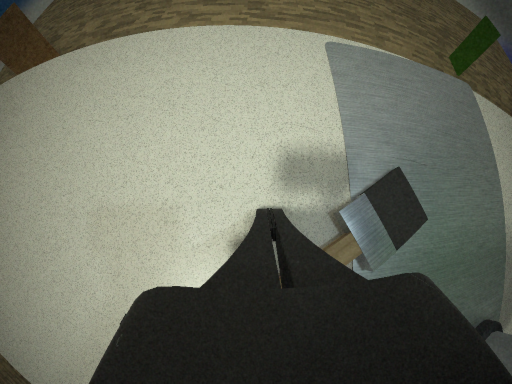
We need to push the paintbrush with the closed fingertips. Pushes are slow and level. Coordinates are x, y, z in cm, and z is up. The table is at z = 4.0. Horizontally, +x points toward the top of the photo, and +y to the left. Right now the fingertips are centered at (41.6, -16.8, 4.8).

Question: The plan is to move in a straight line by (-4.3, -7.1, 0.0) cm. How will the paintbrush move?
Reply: It slides, and turns counterclockwise by about 35° (seen from above).

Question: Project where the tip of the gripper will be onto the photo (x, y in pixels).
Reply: (362, 268)

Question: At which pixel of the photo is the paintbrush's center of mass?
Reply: (362, 235)

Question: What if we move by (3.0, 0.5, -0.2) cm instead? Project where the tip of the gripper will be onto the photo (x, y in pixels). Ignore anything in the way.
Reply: (261, 172)

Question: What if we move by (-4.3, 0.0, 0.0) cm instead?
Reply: (269, 274)
